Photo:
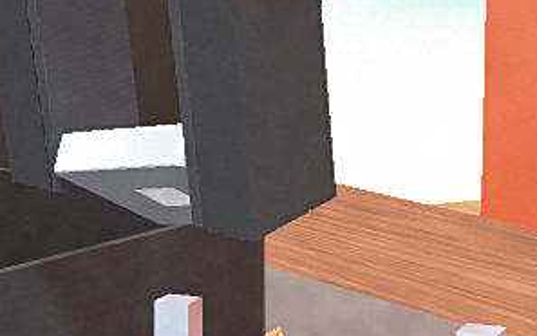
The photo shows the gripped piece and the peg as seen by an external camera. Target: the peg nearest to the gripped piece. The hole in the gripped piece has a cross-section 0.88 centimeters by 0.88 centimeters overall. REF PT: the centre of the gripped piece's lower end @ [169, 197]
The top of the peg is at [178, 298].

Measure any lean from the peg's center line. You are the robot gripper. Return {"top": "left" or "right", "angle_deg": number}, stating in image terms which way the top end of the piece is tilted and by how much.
{"top": "right", "angle_deg": 11}
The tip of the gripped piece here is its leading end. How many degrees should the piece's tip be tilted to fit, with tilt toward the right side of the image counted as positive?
11°
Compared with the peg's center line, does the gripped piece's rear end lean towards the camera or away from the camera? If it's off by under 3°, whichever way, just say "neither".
away
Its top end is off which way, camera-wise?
Away from the camera.
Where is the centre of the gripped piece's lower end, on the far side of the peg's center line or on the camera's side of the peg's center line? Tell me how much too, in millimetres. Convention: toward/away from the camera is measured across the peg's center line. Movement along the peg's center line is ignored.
camera's side, 3 mm
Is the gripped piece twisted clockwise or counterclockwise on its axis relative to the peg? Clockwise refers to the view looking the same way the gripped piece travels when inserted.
clockwise
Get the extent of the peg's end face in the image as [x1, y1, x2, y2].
[154, 293, 202, 304]
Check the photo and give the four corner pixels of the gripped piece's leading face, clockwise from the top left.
[50, 172], [179, 164], [290, 221], [161, 225]
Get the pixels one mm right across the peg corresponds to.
5.8
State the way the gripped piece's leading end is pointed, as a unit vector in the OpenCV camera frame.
[-0.21, 0.94, -0.25]
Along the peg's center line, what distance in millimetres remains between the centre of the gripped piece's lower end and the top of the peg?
18 mm
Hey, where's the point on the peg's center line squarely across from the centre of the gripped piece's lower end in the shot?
[178, 194]
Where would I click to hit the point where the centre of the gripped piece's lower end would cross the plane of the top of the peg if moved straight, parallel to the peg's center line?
[169, 302]
